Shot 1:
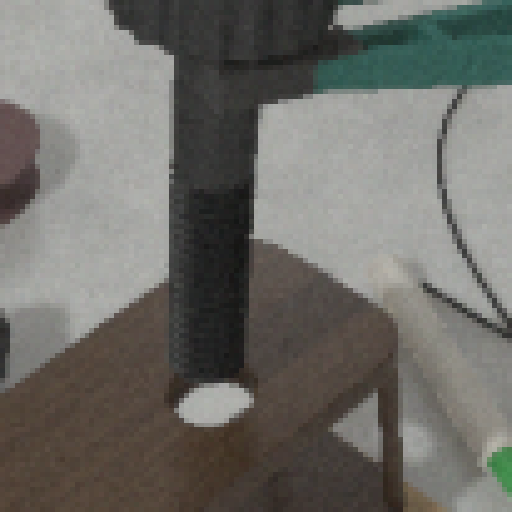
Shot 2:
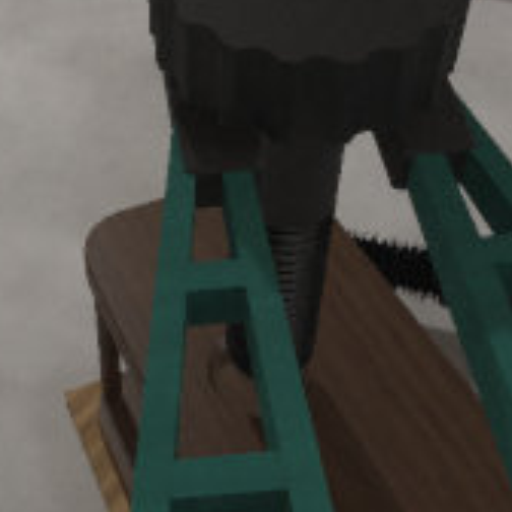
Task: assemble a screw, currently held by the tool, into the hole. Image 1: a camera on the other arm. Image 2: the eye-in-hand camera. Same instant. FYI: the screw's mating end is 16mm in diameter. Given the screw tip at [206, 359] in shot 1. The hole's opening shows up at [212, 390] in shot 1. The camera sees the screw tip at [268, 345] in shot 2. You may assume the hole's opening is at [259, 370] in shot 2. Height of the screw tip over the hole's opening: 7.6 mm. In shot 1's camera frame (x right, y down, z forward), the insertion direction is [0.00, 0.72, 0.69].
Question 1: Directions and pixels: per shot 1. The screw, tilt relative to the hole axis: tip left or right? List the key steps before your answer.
Tip at [206, 359]
50 mm back along its center line: [214, 151]
If it were straight, that would be at [172, 161]
The difference has a component of 42.7 px right
At about 5.62 px/mm, that's 42.7 / 5.62 = 7.6 mm
Its back end leans asin(7.6 / 50) = 9° that way, so its tip points left
Final answer: left

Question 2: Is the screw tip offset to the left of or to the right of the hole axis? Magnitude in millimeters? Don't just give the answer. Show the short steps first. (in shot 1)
Tip at [206, 359], hole at [212, 390]
Gap along the axis ≈ 7.6 mm
Pushed straight in, it lands at [210, 385]
Its miss has a component of 0.5 px left
Scale that way ≈ 4.87 px/mm
Offset = 0.5 / 4.87 = 0.1 mm
Final answer: left, 0.1 mm

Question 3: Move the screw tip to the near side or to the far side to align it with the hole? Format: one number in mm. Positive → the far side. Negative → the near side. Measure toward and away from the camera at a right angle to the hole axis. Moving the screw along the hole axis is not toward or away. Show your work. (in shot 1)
Shot 1: tip at [206, 359], hole at [212, 390]
Shot 2: tip at [268, 345], hole at [259, 370]
Let g be the gap along the axis, d the offset away from shot 1's camera, and s the offset to the right in shot 1
s ≈ -0.1 mm
In shot 1 it looks 6.3 mm out along the axis: 0.69 g + 0.72 d = 6.3
In shot 2 it looks 1.5 mm across the axis (right is positive): 1.0 d - 0.08 s = 1.5
Solving: g = 7.6 mm, d = 1.5 mm
Final answer: -1.5
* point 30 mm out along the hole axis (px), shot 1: [192, 282]
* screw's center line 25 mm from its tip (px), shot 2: [276, 268]
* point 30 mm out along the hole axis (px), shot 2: [264, 259]
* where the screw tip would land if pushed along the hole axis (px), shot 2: [267, 372]
